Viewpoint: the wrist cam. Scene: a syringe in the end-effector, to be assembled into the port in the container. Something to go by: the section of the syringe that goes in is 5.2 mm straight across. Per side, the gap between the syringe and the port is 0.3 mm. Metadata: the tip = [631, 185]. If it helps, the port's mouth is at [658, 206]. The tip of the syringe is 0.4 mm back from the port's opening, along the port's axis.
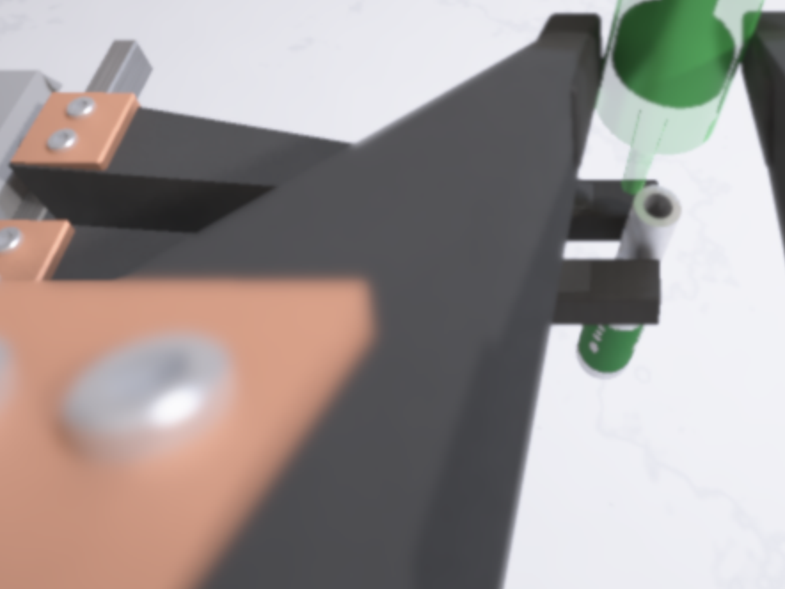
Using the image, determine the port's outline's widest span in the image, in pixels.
30
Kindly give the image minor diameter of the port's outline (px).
25
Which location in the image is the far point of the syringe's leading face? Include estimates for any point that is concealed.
[634, 177]
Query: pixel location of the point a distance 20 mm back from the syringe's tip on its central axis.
[652, 117]
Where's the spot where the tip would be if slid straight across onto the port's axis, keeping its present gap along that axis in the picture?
[658, 204]
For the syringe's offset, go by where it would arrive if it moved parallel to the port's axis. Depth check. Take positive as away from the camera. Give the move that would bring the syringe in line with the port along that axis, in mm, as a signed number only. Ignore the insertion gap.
-2.1
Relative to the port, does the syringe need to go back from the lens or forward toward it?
Forward toward the lens, 2.1 mm.
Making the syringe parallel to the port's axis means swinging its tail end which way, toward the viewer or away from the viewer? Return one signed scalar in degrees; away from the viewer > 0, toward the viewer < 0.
-3
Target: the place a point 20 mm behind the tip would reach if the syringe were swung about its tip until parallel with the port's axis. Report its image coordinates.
[652, 121]
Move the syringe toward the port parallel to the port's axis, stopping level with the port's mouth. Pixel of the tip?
[631, 186]
